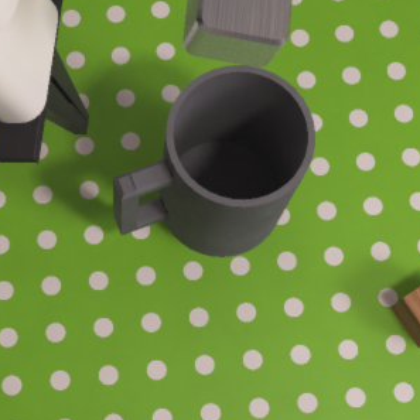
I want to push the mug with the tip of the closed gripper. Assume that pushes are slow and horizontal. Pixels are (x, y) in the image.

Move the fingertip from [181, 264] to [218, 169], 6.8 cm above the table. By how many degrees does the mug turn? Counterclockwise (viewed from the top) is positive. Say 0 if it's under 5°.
0
